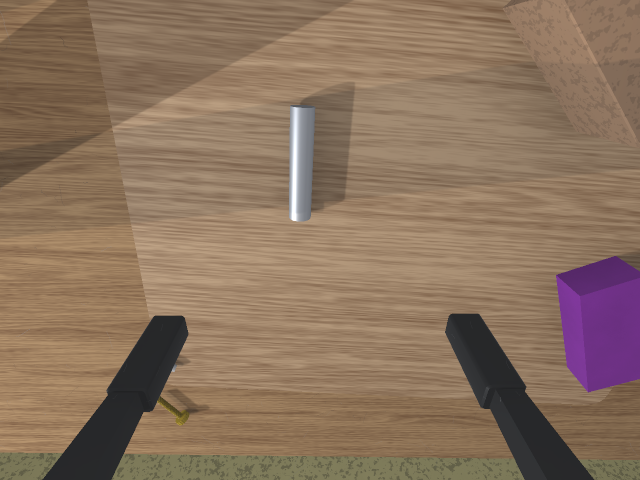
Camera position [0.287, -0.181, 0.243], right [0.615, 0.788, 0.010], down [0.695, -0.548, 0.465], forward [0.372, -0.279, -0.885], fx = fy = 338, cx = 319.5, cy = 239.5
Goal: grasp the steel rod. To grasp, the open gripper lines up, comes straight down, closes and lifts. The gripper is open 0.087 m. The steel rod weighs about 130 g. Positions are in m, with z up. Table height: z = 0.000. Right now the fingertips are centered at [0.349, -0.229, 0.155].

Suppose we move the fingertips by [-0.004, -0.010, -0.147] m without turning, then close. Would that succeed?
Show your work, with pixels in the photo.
Open fingertips: [242, 189] and [362, 188]
Their height above the table: 0.008 m
Way in: clear.
The fingers overlap it by 0.008 m from their tips.
Width at the pads: 0.016 m
Once gripped, the pads press on it about 5° from head-on.
Weight: about 130 g
Center of mass: [301, 165], 0.017 m horizontally from the middle of where it's gripped
The pads can hold that.
Answer: Yes

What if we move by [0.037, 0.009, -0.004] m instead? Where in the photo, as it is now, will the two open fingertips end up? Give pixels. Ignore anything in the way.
[280, 366] and [509, 364]

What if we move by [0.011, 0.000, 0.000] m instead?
[211, 345] and [460, 343]

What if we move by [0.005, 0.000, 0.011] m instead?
[187, 360] and [466, 357]

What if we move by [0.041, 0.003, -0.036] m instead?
[284, 321] and [468, 320]

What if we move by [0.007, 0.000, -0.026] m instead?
[222, 291] and [432, 290]

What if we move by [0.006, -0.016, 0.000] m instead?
[169, 357] and [414, 355]

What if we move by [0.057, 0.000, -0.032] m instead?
[299, 350] and [479, 349]

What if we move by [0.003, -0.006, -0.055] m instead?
[222, 257] and [400, 256]
